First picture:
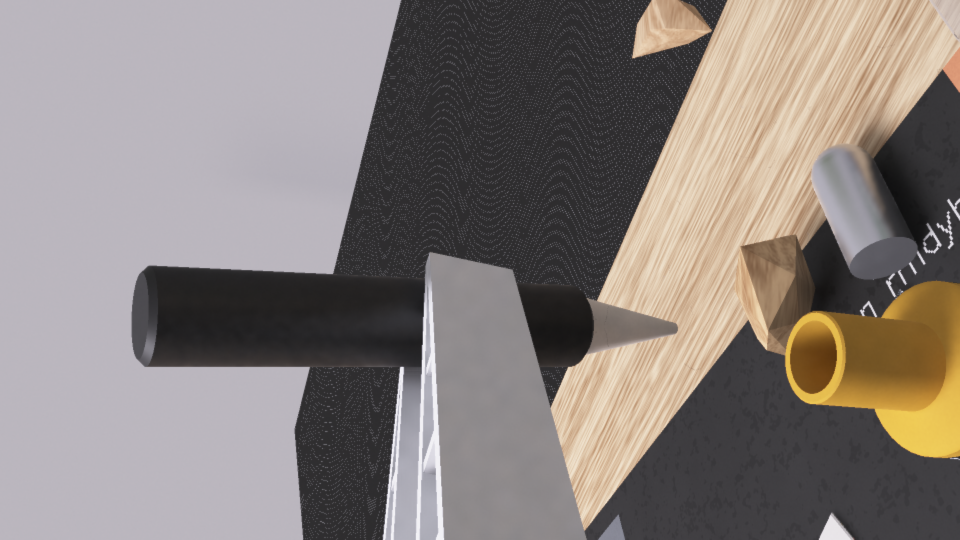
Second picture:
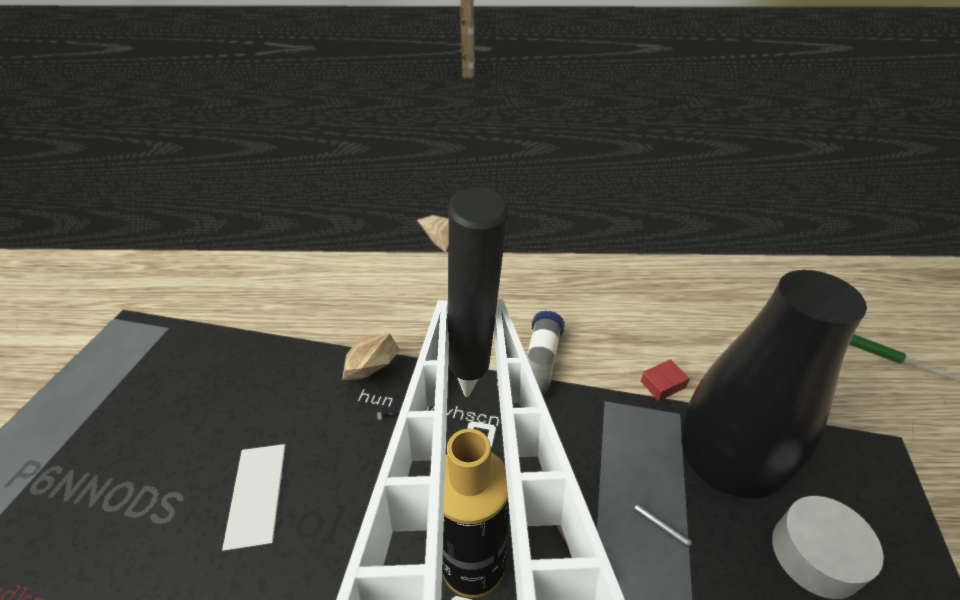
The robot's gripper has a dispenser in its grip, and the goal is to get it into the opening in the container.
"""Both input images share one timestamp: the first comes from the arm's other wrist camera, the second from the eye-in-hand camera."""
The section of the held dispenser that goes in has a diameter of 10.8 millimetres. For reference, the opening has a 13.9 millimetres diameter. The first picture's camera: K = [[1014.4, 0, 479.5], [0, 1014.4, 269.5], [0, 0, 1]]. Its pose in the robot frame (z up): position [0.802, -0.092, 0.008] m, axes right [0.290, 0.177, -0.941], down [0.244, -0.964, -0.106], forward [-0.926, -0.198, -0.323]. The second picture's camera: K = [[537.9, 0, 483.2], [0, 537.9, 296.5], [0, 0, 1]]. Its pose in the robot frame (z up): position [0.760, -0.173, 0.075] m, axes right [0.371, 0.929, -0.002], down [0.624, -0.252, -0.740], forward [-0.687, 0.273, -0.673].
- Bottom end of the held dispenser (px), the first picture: (674, 328)
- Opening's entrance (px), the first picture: (812, 357)
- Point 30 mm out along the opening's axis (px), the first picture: (672, 343)
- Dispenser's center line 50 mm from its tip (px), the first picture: (430, 322)
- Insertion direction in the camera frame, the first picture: [0.94, 0.11, 0.32]
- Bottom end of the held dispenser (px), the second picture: (466, 394)
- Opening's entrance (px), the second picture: (468, 446)
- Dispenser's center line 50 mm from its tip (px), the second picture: (471, 316)
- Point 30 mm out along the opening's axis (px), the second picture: (467, 401)
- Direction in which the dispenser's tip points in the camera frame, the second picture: [-0.05, 0.61, 0.79]
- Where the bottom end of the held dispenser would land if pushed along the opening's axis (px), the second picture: (468, 436)
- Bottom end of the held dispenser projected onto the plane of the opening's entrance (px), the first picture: (800, 341)
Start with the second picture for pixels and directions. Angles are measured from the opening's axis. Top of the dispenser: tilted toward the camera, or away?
Toward
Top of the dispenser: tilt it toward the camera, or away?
Away
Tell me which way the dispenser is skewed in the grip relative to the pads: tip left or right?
Left
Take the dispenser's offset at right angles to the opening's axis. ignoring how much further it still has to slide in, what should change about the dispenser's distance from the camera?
make it closer
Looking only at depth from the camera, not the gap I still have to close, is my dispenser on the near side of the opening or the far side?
It's on the far side.
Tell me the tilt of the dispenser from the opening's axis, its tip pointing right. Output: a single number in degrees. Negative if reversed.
-3
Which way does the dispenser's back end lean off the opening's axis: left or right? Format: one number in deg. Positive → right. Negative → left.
+3
